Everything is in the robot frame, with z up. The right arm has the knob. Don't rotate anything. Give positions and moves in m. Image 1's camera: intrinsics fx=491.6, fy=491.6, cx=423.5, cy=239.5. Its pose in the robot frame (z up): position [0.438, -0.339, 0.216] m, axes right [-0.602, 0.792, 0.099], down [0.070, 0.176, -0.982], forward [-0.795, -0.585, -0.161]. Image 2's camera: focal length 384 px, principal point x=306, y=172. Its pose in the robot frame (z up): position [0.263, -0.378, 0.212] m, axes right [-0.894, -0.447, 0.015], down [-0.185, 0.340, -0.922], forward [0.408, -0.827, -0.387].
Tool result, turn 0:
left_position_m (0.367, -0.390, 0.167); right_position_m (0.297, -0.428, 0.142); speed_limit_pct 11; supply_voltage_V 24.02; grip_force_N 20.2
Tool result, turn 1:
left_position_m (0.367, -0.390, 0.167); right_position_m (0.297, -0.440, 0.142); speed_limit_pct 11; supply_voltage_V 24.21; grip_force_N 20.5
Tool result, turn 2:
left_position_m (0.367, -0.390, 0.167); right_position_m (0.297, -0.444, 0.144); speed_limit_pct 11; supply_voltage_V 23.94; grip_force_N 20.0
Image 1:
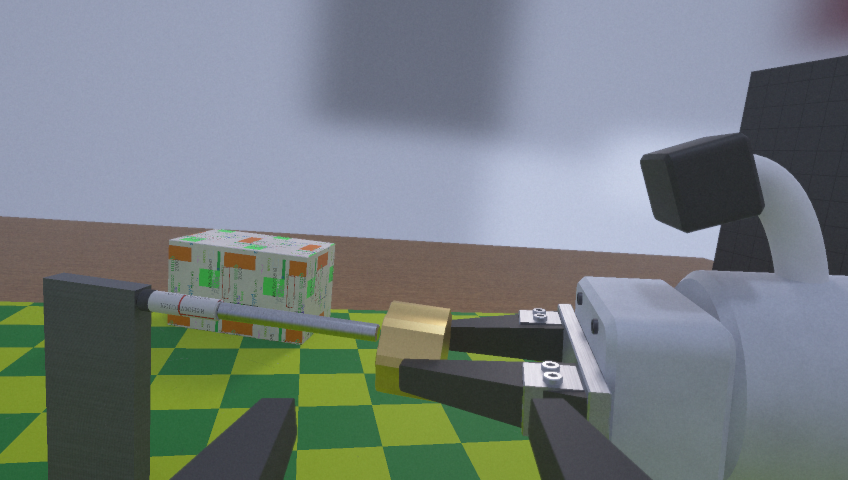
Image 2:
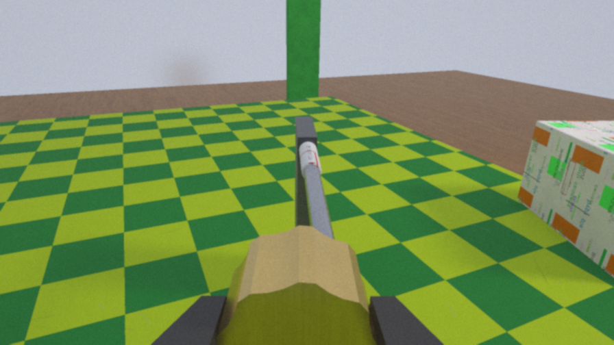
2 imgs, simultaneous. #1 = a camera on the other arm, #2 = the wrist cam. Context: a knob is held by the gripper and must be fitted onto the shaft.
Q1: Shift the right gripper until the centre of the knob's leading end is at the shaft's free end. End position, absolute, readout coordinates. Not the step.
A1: (0.292, -0.453, 0.146)
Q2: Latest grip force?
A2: 20.0 N
